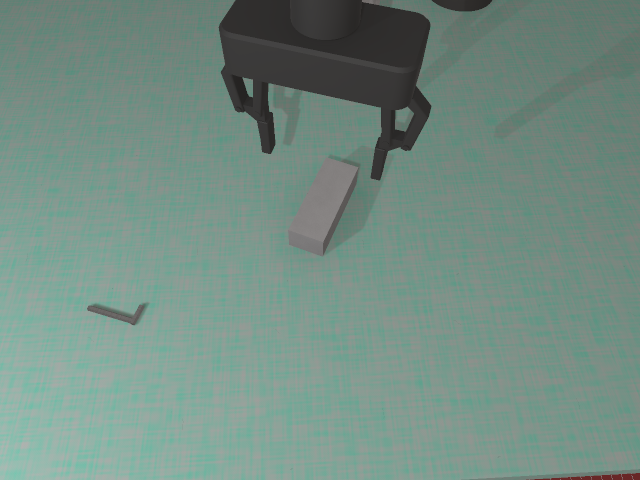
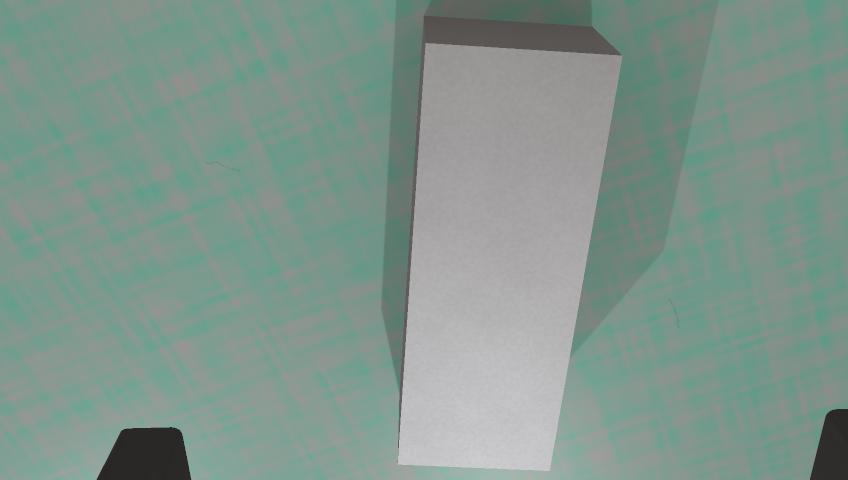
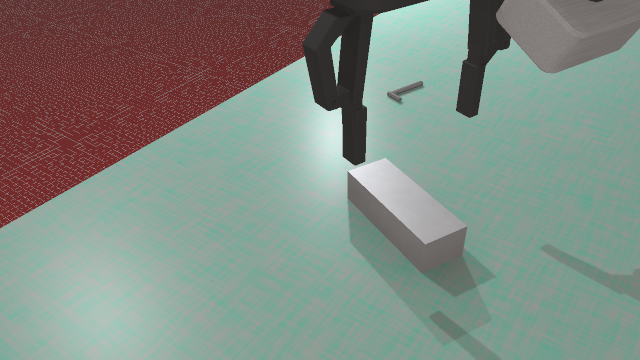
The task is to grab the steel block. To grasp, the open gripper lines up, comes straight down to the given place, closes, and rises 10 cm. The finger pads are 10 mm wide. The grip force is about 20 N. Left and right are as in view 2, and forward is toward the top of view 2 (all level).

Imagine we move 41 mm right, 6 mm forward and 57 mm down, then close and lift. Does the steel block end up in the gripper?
No.

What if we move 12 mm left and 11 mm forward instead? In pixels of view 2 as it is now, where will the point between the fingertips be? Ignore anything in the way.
(415, 387)
